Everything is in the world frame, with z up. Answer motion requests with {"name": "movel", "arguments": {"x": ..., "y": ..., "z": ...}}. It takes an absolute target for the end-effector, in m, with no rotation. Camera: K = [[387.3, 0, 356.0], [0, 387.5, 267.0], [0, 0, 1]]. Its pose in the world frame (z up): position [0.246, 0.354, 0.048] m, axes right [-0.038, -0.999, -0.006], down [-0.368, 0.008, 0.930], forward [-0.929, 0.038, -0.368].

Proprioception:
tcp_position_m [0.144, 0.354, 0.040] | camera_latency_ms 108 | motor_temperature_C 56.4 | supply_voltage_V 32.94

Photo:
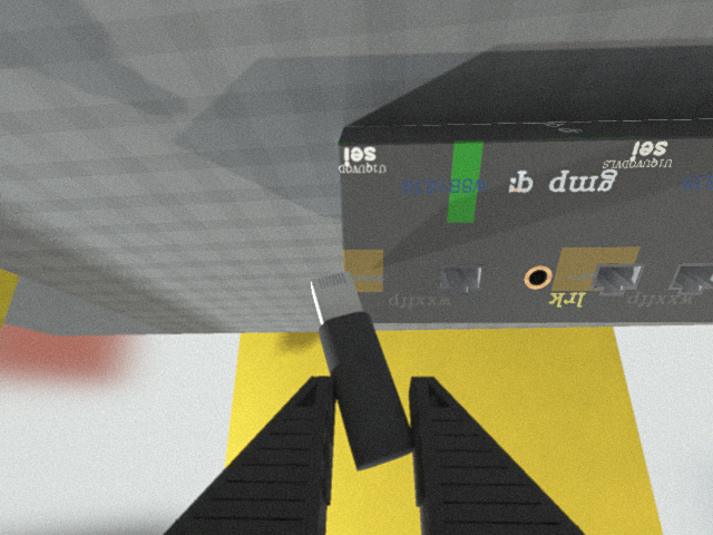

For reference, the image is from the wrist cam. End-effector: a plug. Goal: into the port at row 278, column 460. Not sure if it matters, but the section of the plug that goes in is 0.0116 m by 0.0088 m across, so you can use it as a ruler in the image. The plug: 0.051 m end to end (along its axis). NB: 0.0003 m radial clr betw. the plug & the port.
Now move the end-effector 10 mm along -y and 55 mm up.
{"name": "movel", "arguments": {"x": 0.144, "y": 0.344, "z": 0.095}}
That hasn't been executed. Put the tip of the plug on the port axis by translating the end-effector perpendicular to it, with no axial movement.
{"name": "movel", "arguments": {"x": 0.142, "y": 0.314, "z": 0.042}}
